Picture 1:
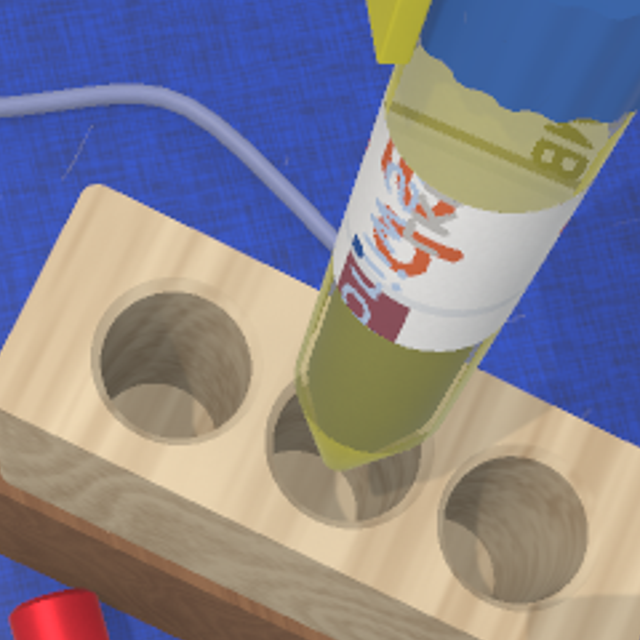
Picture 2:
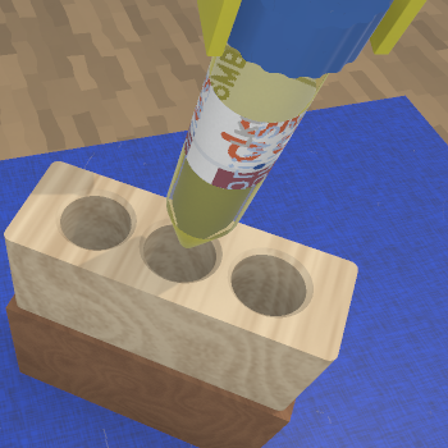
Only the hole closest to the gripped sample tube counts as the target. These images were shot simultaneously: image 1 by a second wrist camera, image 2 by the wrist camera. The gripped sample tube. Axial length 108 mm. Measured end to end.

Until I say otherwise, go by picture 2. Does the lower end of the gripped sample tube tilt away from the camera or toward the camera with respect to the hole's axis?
Away
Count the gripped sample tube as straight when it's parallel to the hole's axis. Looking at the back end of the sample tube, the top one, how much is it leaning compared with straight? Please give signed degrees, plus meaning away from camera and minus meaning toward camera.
-10°
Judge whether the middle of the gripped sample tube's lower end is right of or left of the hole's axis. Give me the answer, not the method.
Right
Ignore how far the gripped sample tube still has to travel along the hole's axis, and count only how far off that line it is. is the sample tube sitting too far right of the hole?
yes
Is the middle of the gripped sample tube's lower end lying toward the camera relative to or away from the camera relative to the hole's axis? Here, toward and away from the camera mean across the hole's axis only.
Away
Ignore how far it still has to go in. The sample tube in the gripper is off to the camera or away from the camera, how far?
Away from the camera, 3.6 mm.
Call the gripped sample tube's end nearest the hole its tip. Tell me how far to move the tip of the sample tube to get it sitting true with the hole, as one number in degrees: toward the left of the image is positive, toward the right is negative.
-4°
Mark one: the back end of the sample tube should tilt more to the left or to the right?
left
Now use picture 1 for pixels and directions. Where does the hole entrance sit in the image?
(350, 444)
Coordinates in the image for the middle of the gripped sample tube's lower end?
(338, 455)
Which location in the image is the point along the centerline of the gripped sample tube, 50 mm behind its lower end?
(419, 284)
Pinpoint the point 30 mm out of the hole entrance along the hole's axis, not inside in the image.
(399, 384)
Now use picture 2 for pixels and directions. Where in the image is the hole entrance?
(180, 249)
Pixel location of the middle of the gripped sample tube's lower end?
(187, 240)
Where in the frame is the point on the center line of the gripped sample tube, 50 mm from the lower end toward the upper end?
(225, 157)
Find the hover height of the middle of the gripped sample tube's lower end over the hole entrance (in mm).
1.7 mm
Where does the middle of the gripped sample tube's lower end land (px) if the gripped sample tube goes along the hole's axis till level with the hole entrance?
(186, 243)
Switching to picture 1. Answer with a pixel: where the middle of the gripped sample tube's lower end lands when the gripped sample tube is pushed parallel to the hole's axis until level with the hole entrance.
(336, 458)
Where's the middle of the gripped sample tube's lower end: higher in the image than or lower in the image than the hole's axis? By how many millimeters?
Lower, 2.9 mm
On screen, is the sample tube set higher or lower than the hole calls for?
lower
